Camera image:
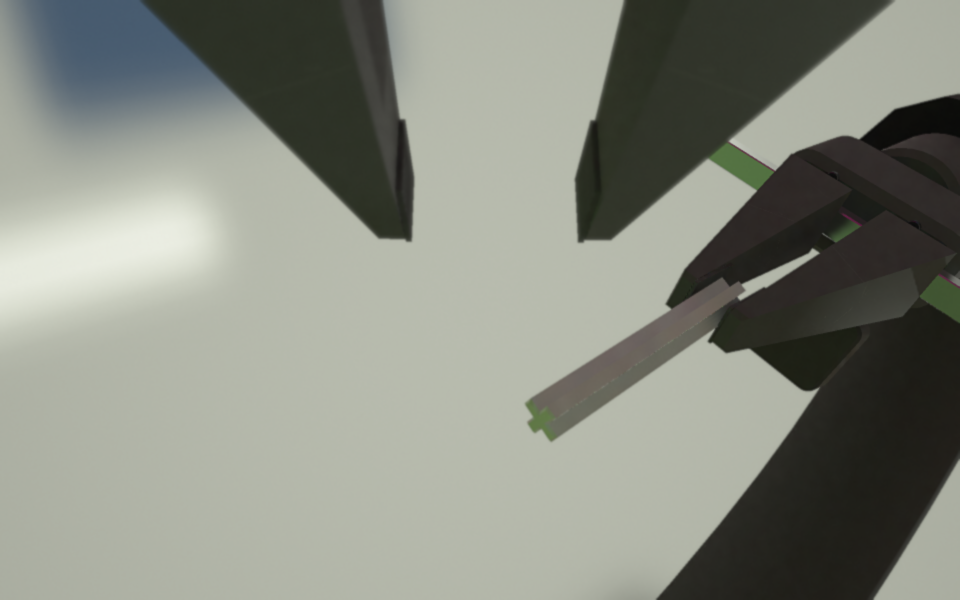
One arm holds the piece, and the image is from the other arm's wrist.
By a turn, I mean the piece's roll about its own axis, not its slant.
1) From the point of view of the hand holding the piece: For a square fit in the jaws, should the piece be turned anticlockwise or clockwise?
clockwise

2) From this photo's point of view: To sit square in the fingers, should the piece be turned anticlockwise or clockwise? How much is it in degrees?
anticlockwise, 19°

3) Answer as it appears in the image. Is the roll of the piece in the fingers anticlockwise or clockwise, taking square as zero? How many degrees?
clockwise, 19°

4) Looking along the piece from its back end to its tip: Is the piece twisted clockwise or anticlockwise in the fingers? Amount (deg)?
anticlockwise, 19°
